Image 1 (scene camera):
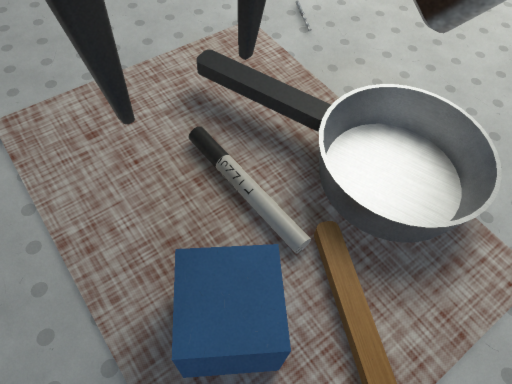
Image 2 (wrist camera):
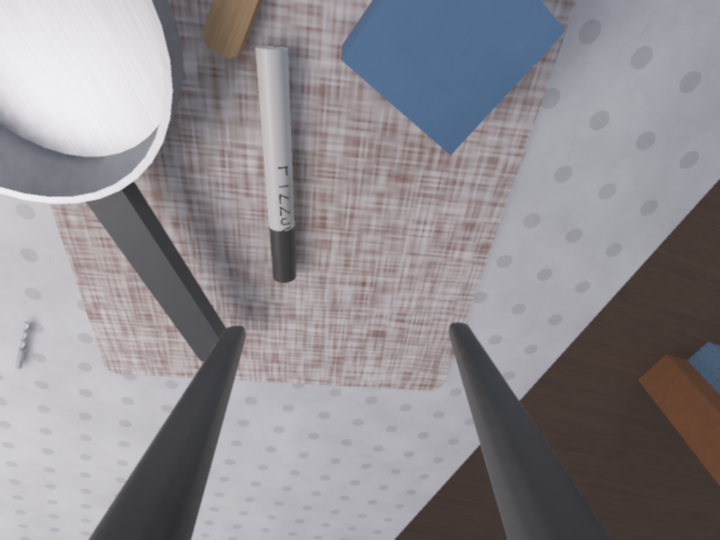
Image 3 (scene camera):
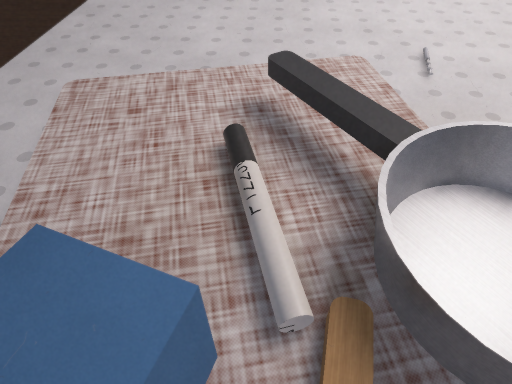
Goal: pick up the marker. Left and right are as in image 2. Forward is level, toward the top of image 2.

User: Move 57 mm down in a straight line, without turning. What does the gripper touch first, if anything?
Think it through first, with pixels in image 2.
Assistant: Path of the gripper's tip: (348, 330) to (347, 245)
Height above the table: 136 mm to 79 mm
Nothing is in the way.
Answer: Nothing
